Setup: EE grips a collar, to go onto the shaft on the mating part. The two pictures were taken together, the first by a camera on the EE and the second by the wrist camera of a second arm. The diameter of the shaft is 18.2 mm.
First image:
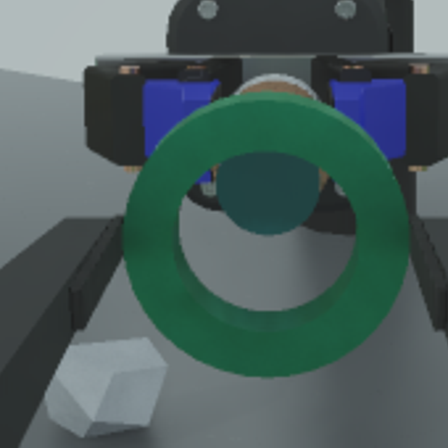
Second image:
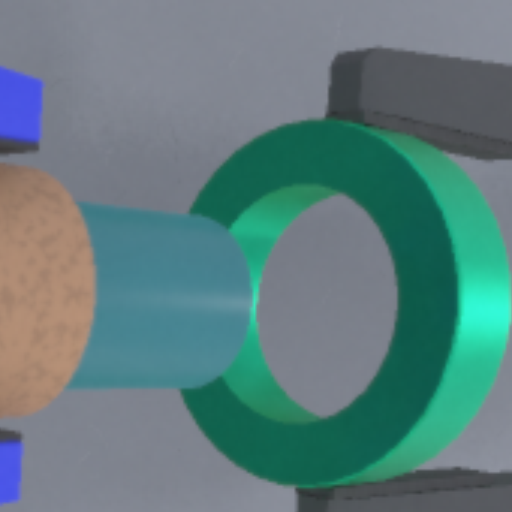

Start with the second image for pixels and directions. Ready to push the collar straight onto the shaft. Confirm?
Yes. It's lined up and straight, so slide it straight on.
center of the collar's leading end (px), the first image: (267, 227)
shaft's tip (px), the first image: (267, 185)
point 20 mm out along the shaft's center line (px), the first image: (264, 213)
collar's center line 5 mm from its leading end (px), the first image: (266, 235)
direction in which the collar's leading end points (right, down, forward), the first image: [-0.01, -0.24, 0.97]
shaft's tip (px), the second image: (185, 302)
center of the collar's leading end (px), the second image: (293, 304)
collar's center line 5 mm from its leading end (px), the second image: (320, 306)
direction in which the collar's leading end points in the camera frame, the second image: [-0.80, 0.01, -0.61]
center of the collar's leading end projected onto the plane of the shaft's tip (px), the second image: (170, 297)
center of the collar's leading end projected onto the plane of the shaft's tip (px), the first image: (270, 197)
